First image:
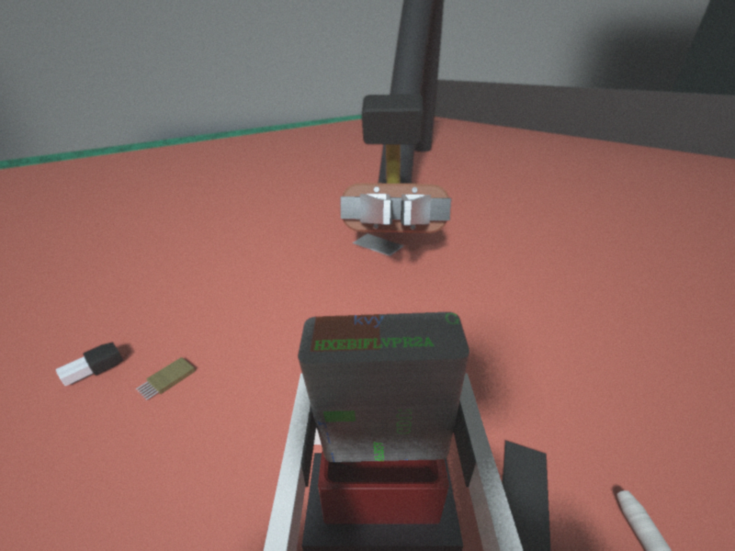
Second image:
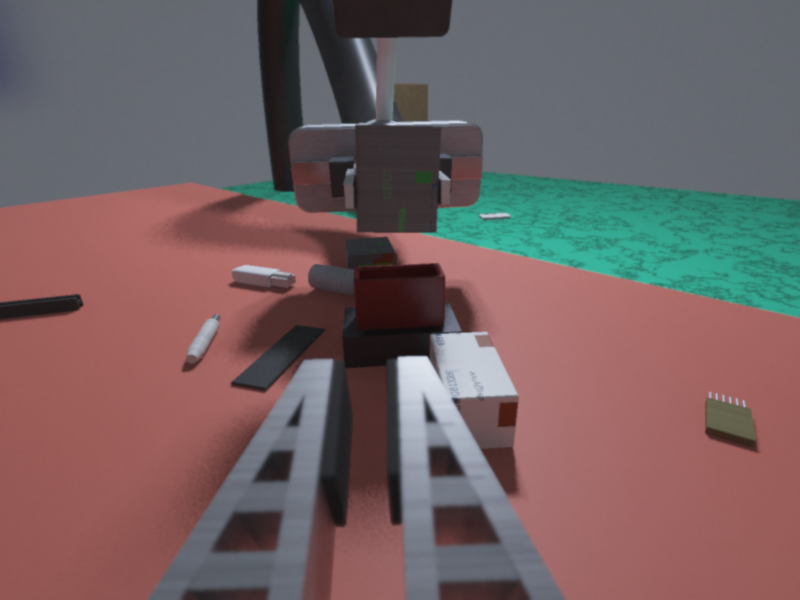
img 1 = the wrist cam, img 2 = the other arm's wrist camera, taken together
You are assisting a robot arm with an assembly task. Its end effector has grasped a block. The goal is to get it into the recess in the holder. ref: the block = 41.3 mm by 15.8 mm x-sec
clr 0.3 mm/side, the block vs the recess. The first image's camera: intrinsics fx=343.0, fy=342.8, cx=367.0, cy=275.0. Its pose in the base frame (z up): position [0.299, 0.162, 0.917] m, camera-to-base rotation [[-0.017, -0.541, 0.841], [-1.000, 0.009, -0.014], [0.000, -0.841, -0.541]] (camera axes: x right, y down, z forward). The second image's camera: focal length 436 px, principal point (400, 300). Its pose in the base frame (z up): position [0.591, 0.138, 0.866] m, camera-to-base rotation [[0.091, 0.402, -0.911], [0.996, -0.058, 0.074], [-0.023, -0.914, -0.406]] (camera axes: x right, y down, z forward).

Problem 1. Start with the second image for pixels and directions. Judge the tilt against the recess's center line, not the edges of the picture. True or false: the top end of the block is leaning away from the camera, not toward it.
True

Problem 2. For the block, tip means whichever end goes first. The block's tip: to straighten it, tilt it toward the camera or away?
Away, by 5°.

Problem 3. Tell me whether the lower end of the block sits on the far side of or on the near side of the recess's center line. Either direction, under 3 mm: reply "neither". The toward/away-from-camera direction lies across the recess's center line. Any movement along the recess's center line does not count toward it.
far side

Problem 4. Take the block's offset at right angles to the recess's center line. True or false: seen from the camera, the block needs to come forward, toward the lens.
True

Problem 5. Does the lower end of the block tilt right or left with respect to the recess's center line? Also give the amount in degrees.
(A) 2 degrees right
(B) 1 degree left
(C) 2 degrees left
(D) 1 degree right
C

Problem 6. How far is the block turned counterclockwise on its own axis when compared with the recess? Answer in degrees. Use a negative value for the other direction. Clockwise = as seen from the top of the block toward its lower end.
0

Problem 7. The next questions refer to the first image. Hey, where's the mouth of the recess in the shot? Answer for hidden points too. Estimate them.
(382, 458)

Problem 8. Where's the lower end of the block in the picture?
(385, 436)

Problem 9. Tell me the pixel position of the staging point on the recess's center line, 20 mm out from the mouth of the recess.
(383, 427)

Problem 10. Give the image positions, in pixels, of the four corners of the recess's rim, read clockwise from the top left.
(330, 438), (433, 438), (440, 480), (326, 480)

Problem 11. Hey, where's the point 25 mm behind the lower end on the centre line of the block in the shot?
(384, 394)

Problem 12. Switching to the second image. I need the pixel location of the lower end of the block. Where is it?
(396, 230)

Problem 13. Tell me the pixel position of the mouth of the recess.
(398, 271)

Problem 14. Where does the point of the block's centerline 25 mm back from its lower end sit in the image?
(396, 180)

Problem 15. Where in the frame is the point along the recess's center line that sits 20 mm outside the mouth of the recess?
(397, 235)

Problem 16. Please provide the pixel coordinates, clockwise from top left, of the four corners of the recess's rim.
(359, 268), (434, 264), (439, 274), (358, 278)

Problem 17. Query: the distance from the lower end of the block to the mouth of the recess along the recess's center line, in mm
21 mm

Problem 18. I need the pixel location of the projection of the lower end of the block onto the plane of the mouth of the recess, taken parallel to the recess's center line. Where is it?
(397, 268)

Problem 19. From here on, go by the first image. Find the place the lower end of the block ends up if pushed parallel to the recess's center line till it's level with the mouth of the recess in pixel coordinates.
(383, 470)

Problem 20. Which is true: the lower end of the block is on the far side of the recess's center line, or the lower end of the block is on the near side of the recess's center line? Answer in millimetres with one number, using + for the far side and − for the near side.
-4
